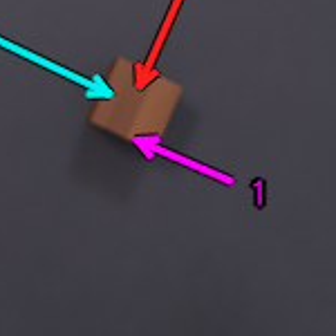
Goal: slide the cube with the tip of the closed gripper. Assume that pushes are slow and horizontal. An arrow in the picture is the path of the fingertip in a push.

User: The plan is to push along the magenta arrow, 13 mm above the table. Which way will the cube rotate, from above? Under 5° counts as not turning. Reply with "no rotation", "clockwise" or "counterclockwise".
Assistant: clockwise
